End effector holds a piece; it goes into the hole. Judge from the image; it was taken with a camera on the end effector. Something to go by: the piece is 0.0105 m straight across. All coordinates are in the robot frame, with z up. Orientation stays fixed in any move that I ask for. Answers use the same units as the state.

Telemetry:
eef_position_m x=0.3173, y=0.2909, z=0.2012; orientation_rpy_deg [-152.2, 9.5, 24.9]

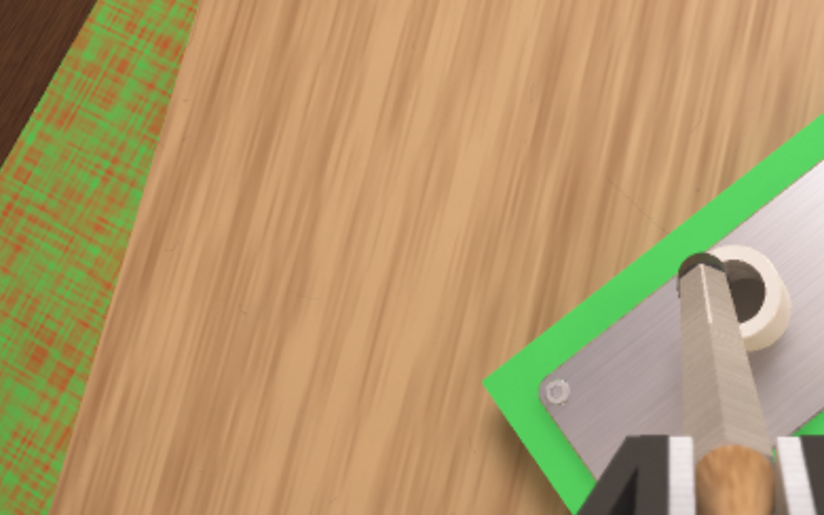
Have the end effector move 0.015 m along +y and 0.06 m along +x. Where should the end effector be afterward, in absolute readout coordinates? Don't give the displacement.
x=0.3773, y=0.3059, z=0.2012
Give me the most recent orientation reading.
[-152.2, 9.5, 24.9]
